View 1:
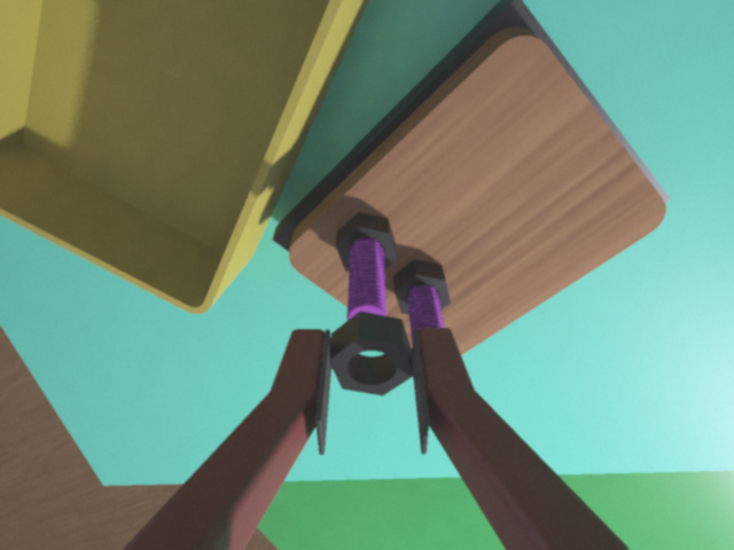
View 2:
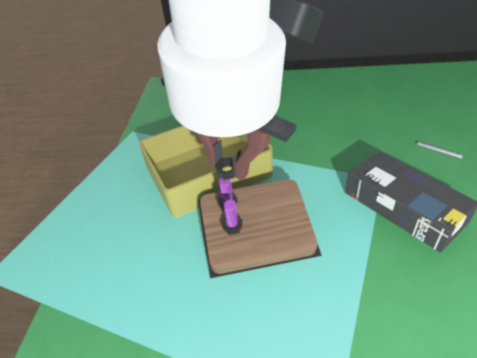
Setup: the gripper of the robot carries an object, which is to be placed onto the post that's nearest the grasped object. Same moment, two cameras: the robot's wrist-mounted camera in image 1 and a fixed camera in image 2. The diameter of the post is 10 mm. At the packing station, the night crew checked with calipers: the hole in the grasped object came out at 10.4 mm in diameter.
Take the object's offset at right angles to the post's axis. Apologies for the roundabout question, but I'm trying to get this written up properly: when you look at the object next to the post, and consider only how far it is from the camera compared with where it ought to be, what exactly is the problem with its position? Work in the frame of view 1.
It's too close to the camera
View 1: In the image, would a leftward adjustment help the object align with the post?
Yes
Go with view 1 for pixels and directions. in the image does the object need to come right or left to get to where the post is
left
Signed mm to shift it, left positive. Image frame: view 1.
1.2 mm
